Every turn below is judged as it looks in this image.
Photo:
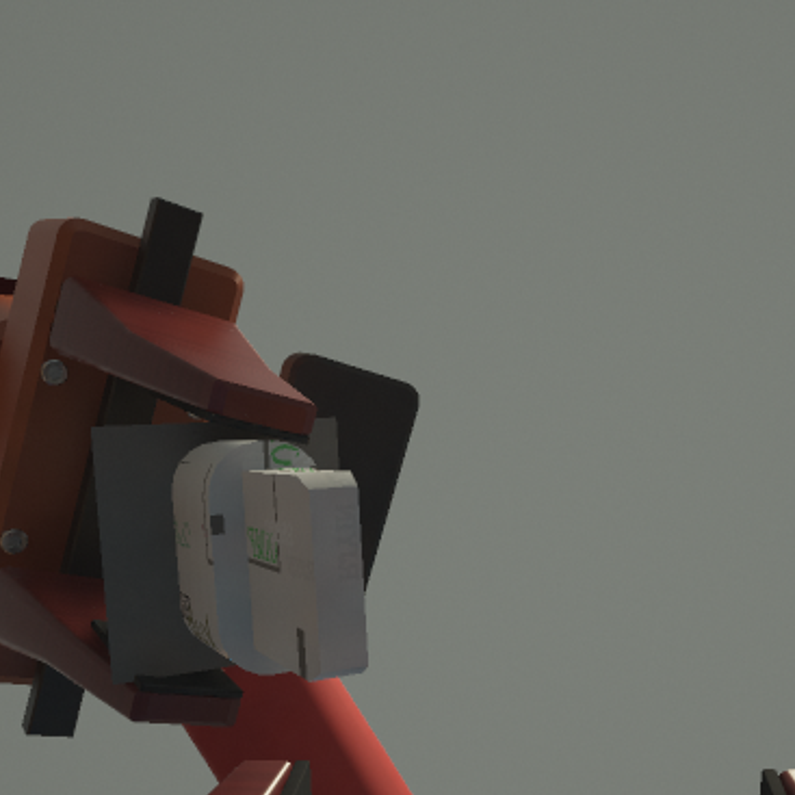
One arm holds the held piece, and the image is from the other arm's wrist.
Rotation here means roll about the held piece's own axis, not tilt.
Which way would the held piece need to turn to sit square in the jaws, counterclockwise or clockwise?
clockwise

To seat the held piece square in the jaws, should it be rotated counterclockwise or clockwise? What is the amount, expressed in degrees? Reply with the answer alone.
clockwise, 16.2°
